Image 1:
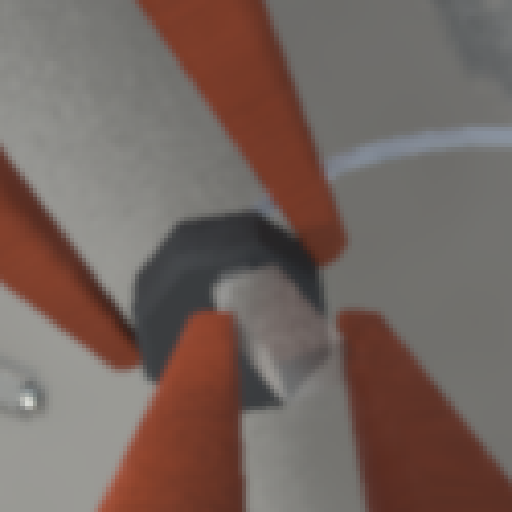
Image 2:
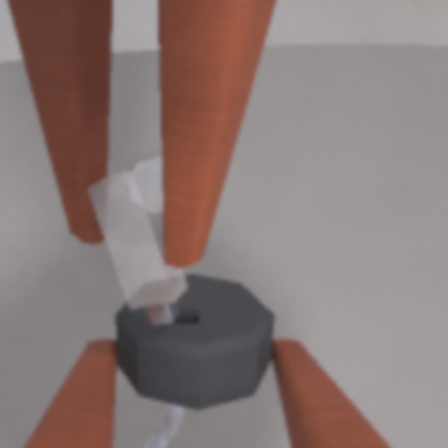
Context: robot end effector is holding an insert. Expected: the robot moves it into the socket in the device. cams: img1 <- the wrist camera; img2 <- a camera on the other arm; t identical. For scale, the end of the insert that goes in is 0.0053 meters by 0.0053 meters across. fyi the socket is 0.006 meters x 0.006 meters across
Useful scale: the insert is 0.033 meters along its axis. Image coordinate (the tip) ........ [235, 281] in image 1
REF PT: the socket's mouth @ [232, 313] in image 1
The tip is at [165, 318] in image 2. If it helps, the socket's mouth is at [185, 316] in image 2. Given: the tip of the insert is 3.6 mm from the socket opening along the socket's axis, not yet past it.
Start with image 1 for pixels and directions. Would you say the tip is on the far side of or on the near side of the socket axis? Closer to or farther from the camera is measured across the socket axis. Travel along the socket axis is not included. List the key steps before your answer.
Image 1: tip at [235, 281], socket at [232, 313]
Image 2: tip at [165, 318], socket at [185, 316]
Let g be the gap along the axis, d the offset away from image 1's camera, and s the offset to the right in image 1
s ≈ 0.7 mm
In image 1 it looks -5.5 mm out along the axis: 0.49 g + 0.87 d = -5.5
In image 2 it looks -0.7 mm out along the axis: 0.86 g + 0.47 d + 0.22 s = -0.7
Solving: g = 3.6 mm, d = -8.3 mm
Final answer: Near side
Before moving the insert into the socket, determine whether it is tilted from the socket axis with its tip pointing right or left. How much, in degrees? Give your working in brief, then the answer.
Tip at [235, 281]
30 mm back along its center line: [308, 364]
If it were straight, that would be at [240, 374]
The difference has a component of 69.2 px right
At about 6.63 px/mm, that's 69.2 / 6.63 = 10.4 mm
Its rear end leans asin(10.4 / 30) = 20° that way, so its tip points left
Final answer: Left, 20°
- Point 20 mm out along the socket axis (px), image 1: [235, 373]
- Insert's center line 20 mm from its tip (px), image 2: [137, 234]
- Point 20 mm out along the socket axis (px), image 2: [187, 236]
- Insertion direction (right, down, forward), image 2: [0.00, 0.84, 0.55]
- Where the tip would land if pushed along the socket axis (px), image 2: [165, 332]
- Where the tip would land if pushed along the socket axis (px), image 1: [234, 271]
